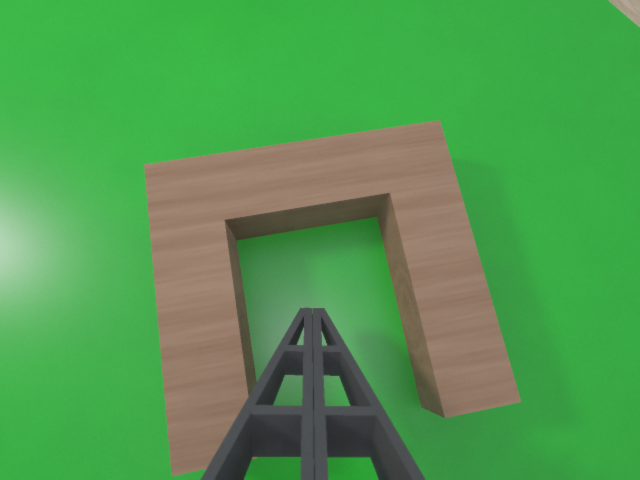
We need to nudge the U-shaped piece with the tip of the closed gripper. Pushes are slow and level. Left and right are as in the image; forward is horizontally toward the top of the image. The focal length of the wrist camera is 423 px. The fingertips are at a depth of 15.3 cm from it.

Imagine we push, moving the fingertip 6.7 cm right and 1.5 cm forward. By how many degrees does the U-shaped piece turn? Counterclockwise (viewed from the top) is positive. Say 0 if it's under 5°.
15

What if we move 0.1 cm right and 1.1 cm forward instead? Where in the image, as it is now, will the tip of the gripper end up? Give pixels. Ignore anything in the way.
[314, 283]
